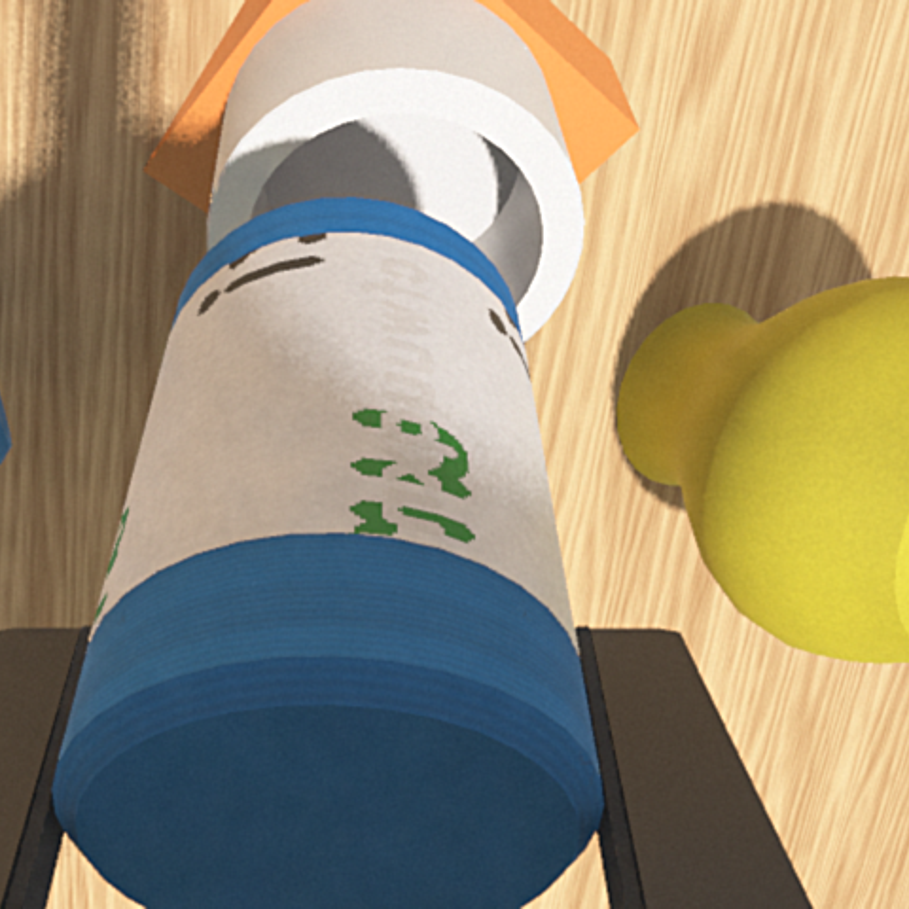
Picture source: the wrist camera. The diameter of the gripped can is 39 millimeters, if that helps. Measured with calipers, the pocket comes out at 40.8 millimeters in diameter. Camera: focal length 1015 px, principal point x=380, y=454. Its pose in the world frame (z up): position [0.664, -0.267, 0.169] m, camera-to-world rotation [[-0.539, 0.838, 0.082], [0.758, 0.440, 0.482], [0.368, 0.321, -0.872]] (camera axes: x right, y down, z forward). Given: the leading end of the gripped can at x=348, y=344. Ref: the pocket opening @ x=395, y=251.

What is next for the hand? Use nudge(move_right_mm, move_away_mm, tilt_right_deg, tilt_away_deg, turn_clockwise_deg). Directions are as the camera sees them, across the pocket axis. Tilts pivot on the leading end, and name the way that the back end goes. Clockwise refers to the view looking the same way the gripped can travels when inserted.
nudge(6.4, 6.7, 1, 4, 0)
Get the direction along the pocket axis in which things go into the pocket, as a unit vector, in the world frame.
[-0.53, 0.00, -0.85]
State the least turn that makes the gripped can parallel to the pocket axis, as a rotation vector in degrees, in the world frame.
[-3, 2, 2]
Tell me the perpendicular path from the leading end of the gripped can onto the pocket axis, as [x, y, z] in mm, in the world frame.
[0.6, 9.2, -0.4]
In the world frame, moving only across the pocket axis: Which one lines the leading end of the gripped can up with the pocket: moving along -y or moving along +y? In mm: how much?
+y, 9.2 mm
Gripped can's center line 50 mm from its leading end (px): x=333, y=723
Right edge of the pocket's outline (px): x=542, y=246
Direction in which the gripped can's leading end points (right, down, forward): [0.00, -0.67, 0.74]
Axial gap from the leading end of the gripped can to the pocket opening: 27.7 mm
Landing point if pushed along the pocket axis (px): x=347, y=211
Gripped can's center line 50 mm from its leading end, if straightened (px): x=352, y=744
